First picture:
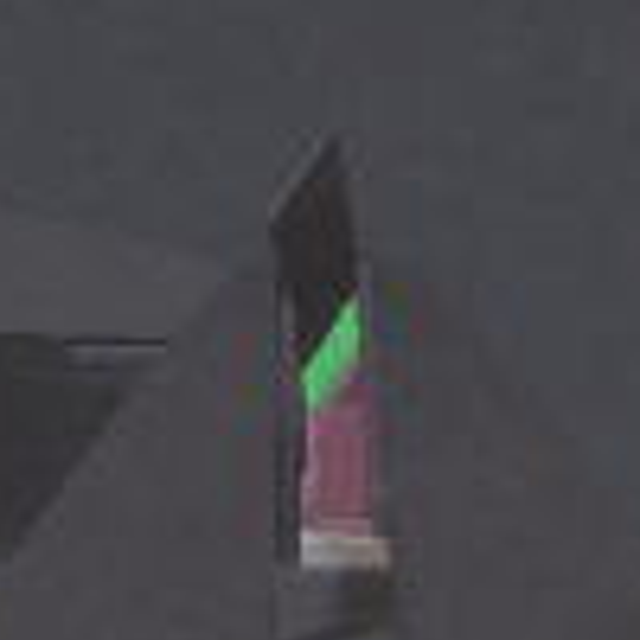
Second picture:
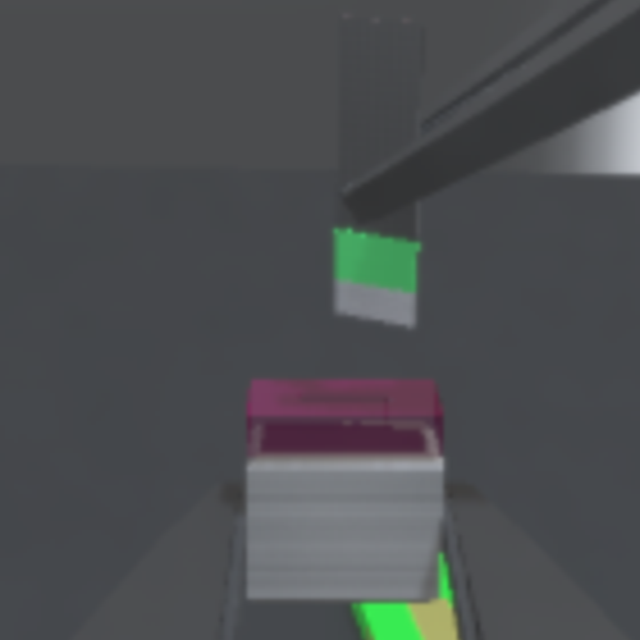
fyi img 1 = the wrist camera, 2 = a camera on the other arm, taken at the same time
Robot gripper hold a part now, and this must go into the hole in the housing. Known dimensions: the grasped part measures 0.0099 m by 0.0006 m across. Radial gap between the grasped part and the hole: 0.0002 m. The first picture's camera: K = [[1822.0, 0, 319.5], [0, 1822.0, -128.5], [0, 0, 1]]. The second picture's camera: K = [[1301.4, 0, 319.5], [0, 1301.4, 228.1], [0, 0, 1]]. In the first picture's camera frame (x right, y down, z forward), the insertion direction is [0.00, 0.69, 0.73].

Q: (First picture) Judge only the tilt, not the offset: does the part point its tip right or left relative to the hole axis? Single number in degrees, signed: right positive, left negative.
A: +6

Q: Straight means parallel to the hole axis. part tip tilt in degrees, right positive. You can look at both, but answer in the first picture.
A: 6

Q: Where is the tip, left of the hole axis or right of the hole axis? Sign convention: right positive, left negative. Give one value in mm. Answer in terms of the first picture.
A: -3

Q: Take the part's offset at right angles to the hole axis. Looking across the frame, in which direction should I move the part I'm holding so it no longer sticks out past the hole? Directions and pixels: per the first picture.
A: To the right.

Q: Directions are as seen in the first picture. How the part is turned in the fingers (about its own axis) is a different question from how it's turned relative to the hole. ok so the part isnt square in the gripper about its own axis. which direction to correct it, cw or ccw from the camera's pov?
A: ccw

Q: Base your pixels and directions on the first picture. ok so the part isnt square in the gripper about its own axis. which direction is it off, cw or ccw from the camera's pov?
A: cw

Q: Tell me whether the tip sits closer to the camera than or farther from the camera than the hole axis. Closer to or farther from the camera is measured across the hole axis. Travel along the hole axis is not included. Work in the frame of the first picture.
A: closer

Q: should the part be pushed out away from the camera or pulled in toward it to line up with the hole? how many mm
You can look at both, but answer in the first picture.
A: pushed out away from the camera, 3 mm

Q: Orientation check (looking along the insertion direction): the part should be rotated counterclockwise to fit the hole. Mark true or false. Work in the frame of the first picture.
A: True

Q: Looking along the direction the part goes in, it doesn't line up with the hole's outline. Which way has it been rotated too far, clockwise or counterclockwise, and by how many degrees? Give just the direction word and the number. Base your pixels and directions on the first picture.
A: clockwise 29

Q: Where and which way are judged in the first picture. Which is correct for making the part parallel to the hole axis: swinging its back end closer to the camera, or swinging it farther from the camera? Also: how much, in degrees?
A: 0 degrees

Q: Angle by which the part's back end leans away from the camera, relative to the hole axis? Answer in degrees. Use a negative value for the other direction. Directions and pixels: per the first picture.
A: 0
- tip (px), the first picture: [342, 381]
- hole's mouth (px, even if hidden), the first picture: [375, 402]
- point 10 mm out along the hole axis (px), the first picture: [378, 351]
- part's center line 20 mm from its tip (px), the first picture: [320, 267]
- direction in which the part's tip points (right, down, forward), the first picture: [0.10, 0.68, 0.72]
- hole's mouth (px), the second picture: [343, 396]
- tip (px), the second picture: [374, 318]
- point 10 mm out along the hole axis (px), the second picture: [344, 315]
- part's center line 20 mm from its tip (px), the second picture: [377, 149]
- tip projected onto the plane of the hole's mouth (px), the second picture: [373, 405]
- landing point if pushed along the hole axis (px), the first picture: [341, 433]

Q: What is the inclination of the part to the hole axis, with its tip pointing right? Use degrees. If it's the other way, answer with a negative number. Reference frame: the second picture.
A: -1
